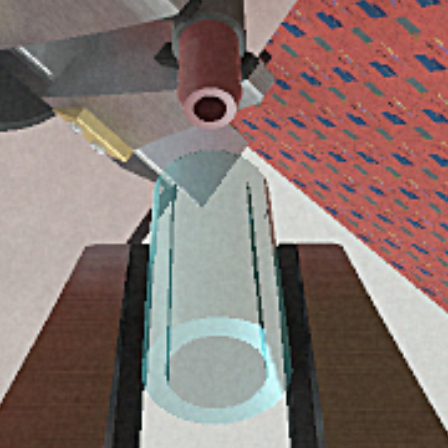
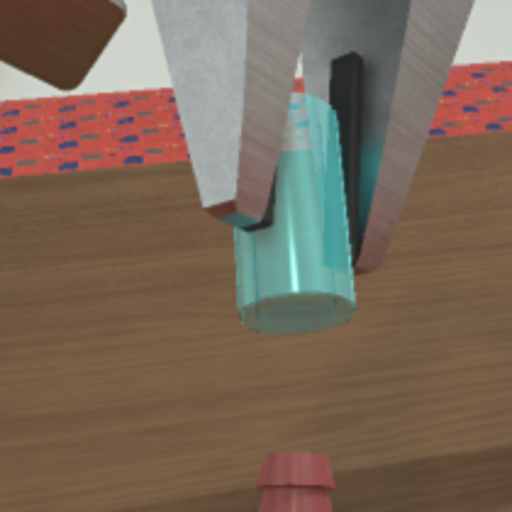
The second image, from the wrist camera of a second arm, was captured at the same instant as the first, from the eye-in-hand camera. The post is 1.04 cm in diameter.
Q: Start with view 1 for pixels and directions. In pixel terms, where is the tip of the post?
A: [209, 109]
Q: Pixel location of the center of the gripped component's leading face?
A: [211, 197]
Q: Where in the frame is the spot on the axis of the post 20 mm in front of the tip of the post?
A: [211, 201]
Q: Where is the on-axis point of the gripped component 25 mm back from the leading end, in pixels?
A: [215, 337]
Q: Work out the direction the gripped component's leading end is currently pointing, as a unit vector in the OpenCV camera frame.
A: [-0.02, -0.45, 0.89]
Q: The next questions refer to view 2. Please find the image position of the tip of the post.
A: [295, 456]
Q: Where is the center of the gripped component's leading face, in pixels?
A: [297, 316]
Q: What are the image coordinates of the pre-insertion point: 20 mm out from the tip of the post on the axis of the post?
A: [296, 309]
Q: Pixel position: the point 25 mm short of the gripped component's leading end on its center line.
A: [285, 155]
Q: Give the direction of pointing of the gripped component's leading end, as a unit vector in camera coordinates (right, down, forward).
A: [0.06, 0.95, -0.30]
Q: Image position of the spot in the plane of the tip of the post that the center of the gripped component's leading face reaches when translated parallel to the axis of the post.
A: [296, 456]
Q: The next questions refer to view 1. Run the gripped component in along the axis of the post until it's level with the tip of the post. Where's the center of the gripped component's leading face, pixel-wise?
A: [210, 109]
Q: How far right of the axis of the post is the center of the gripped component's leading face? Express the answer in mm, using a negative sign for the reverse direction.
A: 0.0
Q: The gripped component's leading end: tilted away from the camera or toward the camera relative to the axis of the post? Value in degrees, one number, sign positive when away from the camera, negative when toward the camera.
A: 6
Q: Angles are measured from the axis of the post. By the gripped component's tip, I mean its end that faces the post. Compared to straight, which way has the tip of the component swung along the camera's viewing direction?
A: Away from the camera
